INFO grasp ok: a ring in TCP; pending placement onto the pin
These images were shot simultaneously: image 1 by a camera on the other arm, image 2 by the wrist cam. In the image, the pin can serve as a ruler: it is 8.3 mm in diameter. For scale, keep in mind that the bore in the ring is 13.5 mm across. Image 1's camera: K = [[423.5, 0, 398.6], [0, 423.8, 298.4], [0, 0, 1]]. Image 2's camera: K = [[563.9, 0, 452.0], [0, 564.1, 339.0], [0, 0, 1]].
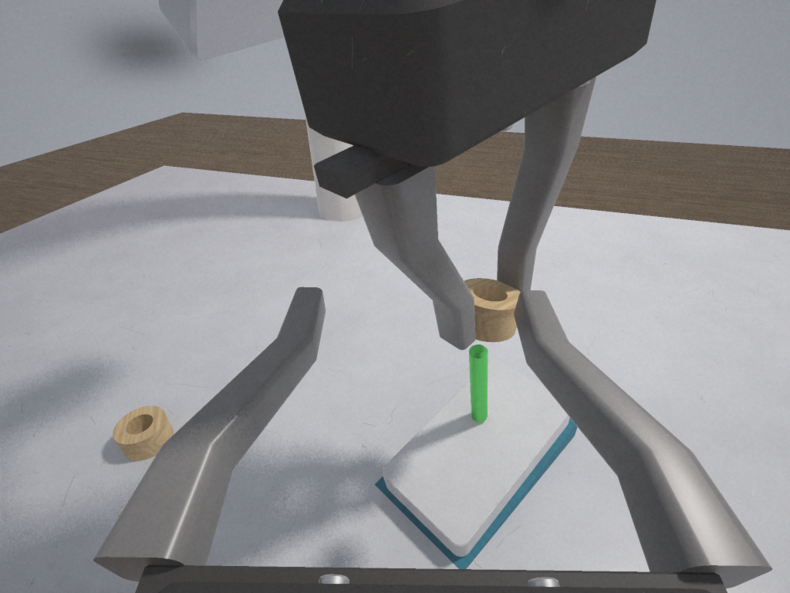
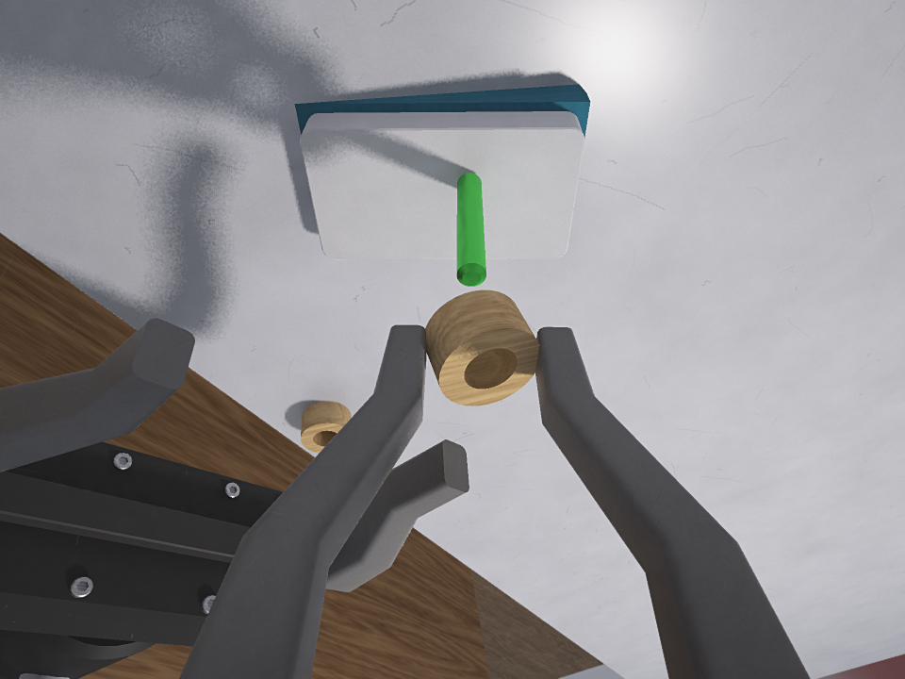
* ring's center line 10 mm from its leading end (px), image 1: (488, 302)
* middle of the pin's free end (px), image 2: (471, 278)

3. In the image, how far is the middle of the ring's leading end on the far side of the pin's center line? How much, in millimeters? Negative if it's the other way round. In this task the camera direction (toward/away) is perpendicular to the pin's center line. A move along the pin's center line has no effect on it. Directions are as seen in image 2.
2.9

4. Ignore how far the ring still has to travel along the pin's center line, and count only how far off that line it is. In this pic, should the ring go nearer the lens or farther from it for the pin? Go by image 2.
Nearer
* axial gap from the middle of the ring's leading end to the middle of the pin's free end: 17.2 mm
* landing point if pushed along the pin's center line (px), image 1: (483, 352)
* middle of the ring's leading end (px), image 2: (471, 329)
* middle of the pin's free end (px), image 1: (478, 348)

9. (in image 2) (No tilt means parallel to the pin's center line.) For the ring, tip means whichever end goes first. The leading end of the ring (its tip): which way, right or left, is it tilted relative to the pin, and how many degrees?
Left, 17°

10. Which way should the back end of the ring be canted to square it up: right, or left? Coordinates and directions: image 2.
It should be canted left.
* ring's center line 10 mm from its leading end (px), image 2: (484, 356)
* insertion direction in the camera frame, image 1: [0.13, 0.74, 0.66]
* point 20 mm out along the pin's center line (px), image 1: (477, 316)
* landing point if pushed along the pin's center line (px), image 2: (470, 287)
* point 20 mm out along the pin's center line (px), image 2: (472, 328)
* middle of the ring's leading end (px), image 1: (483, 324)
